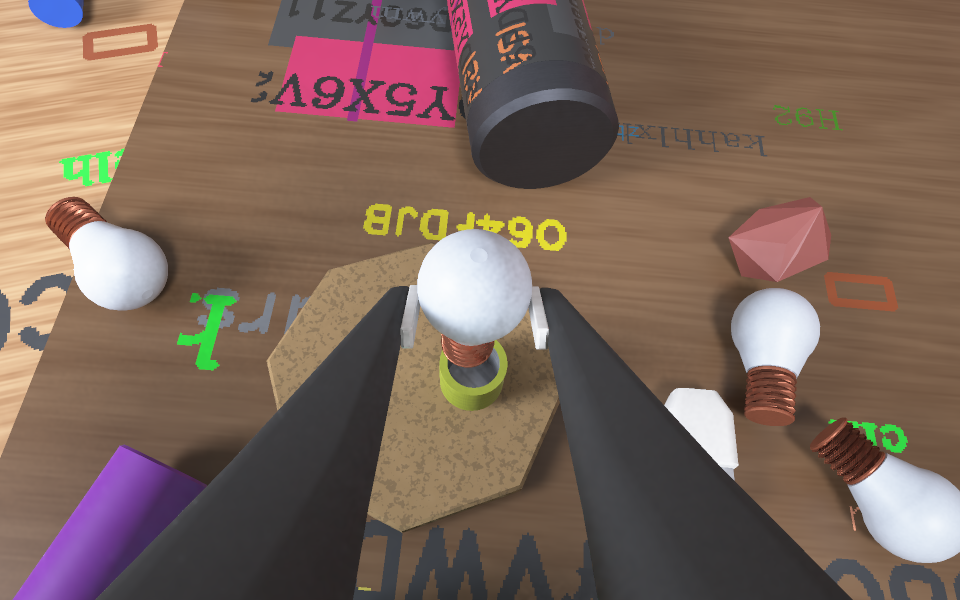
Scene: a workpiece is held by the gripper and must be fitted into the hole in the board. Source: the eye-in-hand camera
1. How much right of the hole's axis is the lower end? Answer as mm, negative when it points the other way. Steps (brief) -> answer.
Lower end at (467, 344), hole at (473, 362)
Gap along the axis ≈ 12.6 mm
Pushed straight in, it lands at (465, 363)
Its miss has a component of 7.9 px left
Scale that way ≈ 4.12 px/mm
Offset = 7.9 / 4.12 = 1.9 mm
So: -1.9
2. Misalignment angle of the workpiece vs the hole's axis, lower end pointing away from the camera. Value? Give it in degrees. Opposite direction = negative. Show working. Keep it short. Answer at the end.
Lower end at (467, 344)
30 mm back along its center line: (476, 274)
If it were straight, that would be at (472, 282)
The difference has a component of 9.0 px away from the camera
At about 4.84 px/mm, that's 9.0 / 4.84 = 1.9 mm
Its back end leans asin(1.9 / 30) = 4° that way, so its lower end points towards the camera
So: -4
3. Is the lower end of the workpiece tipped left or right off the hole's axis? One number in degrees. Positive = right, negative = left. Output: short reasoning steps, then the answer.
Lower end at (467, 344)
30 mm back along its center line: (476, 274)
If it were straight, that would be at (472, 282)
The difference has a component of 2.6 px right
At about 5.47 px/mm, that's 2.6 / 5.47 = 0.5 mm
Its back end leans asin(0.5 / 30) = 1° that way, so its lower end points left
So: -1
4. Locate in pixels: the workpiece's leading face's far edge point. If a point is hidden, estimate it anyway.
(469, 321)
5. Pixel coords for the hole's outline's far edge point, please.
(476, 338)
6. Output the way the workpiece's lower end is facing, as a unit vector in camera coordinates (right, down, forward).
[-0.07, 0.49, 0.87]
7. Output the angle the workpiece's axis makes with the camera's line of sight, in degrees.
26 deg
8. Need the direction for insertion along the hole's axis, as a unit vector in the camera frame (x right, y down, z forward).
[-0.05, 0.44, 0.90]
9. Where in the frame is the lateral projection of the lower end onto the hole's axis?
(475, 343)
